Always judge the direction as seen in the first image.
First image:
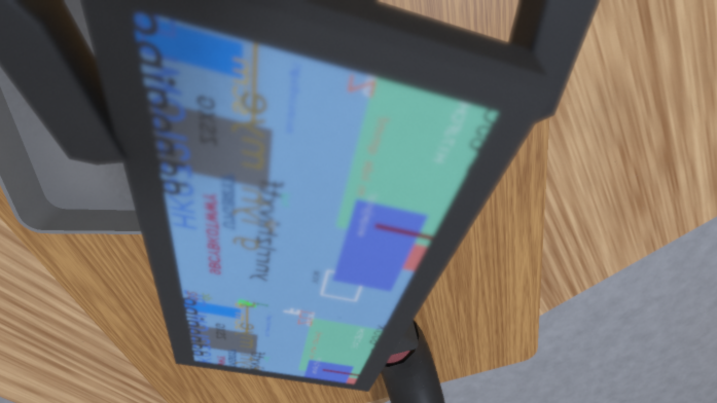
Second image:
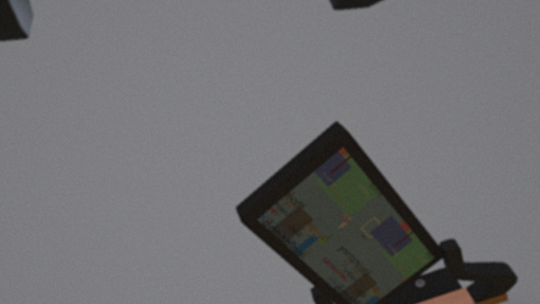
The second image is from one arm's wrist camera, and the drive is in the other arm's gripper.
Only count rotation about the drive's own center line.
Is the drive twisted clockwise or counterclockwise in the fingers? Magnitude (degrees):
clockwise, 10.5°

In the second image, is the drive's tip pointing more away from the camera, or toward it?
toward
